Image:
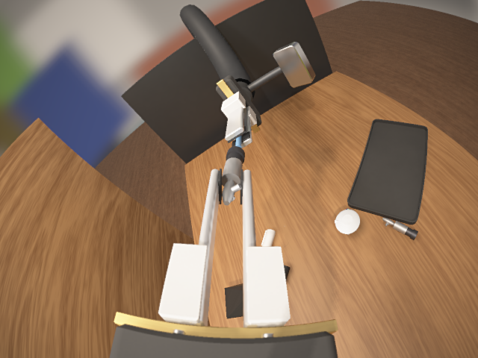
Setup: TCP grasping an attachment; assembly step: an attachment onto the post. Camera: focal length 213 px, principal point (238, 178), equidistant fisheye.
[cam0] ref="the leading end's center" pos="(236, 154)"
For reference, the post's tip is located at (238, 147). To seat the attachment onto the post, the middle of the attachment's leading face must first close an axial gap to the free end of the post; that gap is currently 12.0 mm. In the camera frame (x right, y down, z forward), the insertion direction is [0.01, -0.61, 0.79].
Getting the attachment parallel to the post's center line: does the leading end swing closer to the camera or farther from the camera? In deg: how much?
4 degrees closer
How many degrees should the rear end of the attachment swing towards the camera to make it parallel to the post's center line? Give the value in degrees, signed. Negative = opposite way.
-4
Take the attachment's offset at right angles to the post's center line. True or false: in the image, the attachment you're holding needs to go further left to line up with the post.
False
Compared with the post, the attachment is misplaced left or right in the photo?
Left
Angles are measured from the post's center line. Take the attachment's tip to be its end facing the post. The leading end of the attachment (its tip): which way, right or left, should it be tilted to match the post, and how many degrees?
Left, 4°
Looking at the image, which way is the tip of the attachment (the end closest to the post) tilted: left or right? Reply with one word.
right
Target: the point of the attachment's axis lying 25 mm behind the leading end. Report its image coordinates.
(233, 168)
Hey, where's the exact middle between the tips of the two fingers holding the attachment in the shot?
(231, 181)
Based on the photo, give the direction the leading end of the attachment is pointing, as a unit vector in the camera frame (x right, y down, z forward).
[0.08, -0.55, 0.83]
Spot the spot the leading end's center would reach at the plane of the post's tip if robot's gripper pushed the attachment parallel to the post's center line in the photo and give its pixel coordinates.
(236, 147)
